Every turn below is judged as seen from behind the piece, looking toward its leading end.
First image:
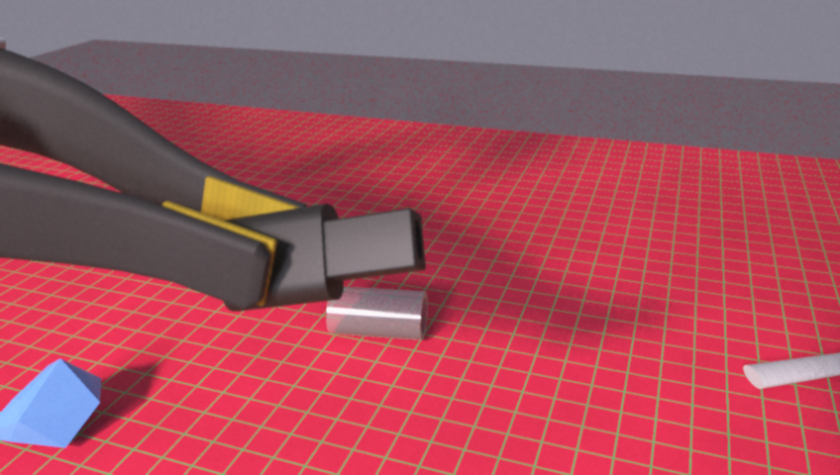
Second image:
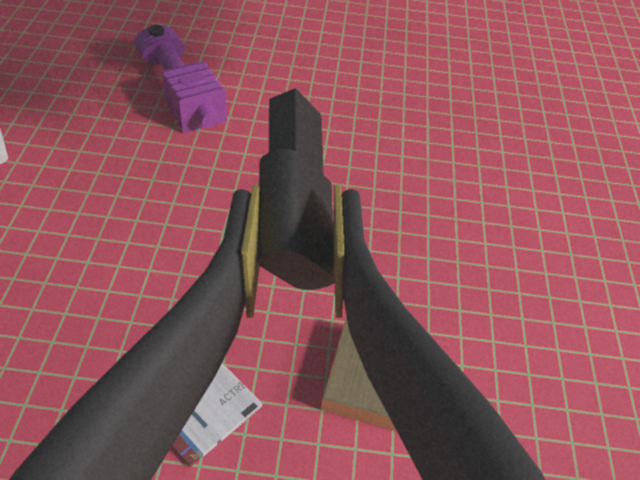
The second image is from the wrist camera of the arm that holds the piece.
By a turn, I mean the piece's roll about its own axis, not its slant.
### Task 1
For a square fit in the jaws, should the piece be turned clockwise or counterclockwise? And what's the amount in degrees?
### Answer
30.7° clockwise
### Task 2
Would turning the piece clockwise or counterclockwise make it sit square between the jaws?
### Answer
Clockwise
